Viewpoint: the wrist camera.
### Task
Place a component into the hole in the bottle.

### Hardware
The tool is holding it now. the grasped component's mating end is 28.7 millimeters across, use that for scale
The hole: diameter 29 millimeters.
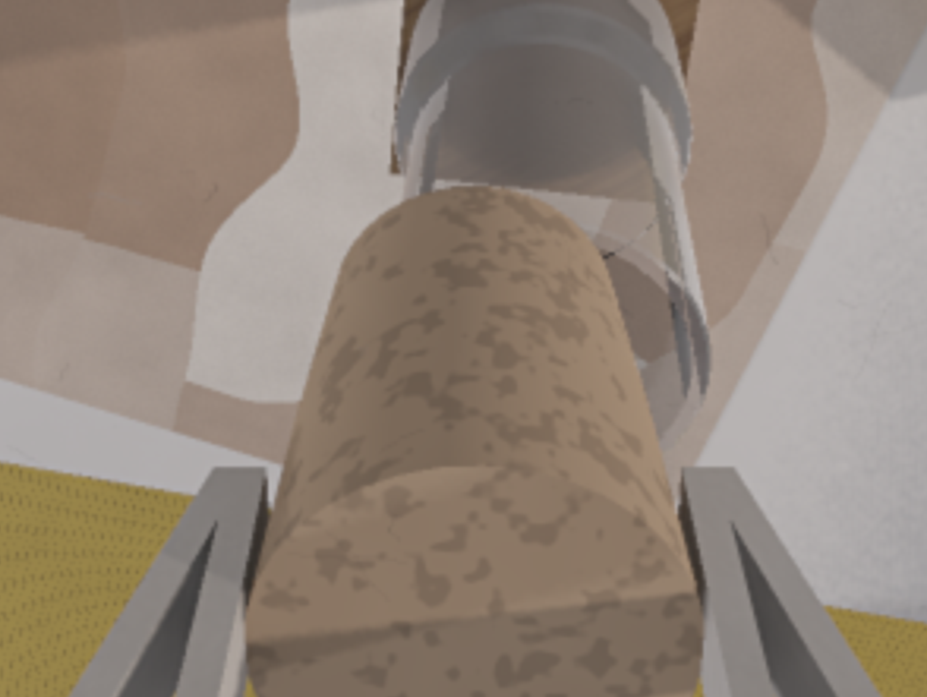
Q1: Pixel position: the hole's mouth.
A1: (541, 365)
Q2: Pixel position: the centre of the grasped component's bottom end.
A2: (473, 307)
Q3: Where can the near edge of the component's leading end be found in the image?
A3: (476, 185)
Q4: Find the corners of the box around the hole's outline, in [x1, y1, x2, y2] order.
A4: [392, 237, 692, 483]
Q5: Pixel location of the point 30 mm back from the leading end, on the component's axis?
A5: (474, 560)
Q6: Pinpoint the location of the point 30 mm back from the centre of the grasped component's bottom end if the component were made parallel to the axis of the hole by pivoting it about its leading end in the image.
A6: (451, 563)
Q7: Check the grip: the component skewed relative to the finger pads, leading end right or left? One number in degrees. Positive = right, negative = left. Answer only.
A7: 0
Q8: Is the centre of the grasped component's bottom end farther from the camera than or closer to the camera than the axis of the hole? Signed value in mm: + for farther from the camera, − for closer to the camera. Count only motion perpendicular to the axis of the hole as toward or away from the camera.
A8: -8.3
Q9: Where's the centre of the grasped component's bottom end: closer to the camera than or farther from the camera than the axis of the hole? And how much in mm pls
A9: closer, 8.3 mm
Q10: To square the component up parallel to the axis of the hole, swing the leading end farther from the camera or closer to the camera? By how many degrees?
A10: closer, 1°
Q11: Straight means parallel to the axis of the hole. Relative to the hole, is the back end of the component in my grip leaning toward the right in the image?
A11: Yes
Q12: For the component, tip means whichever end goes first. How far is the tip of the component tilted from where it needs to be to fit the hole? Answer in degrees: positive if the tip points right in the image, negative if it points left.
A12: -3°
